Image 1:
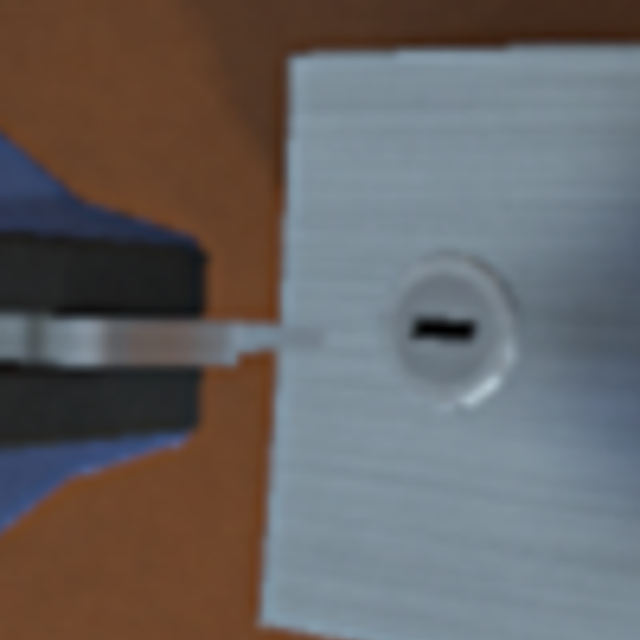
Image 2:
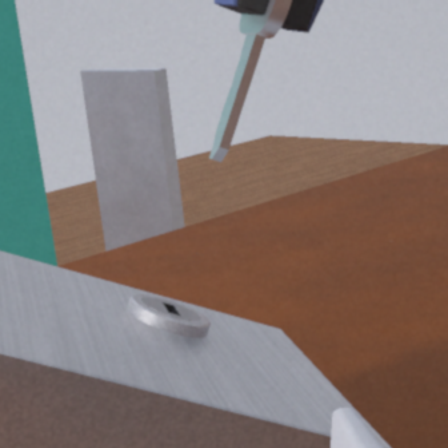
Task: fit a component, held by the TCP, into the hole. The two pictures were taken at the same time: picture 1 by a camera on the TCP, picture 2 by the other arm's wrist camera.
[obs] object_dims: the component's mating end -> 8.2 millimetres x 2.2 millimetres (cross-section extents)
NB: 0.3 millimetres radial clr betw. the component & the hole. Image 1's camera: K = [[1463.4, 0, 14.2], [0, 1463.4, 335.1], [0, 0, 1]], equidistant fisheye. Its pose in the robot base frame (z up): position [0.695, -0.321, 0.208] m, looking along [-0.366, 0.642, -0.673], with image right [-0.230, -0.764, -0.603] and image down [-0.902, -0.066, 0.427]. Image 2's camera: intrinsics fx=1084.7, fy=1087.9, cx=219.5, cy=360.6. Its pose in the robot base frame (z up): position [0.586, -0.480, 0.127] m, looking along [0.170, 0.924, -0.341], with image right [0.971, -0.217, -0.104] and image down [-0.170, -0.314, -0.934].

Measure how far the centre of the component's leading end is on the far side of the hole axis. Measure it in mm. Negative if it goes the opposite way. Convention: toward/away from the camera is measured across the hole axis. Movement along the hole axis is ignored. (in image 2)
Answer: 0.8

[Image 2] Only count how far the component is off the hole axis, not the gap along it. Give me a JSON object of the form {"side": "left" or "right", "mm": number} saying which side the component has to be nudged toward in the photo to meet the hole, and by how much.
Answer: {"side": "right", "mm": 1.1}

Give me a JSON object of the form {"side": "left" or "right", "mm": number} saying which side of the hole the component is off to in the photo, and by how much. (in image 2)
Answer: {"side": "left", "mm": 1.1}

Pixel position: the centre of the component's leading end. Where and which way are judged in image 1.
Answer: [305, 336]

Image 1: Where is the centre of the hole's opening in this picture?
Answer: [443, 329]

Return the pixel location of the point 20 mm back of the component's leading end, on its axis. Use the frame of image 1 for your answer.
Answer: [196, 335]

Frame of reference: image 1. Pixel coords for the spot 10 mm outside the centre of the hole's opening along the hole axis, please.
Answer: [410, 329]

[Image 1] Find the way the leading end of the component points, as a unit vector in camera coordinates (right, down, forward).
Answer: [0.67, 0.01, 0.74]

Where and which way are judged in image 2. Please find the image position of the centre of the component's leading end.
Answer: [215, 160]

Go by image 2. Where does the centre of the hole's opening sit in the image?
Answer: [171, 309]

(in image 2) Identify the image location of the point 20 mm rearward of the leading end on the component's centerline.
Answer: [244, 69]

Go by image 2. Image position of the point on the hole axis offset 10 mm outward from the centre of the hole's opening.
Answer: [185, 267]

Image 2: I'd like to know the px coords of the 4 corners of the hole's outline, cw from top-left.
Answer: [161, 302], [173, 305], [180, 316], [168, 312]

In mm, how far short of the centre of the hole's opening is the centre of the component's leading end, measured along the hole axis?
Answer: 34.3 mm

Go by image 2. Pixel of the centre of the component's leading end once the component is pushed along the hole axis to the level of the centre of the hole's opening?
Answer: [166, 306]

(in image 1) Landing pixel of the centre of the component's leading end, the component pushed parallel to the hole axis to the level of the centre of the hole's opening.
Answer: [435, 335]
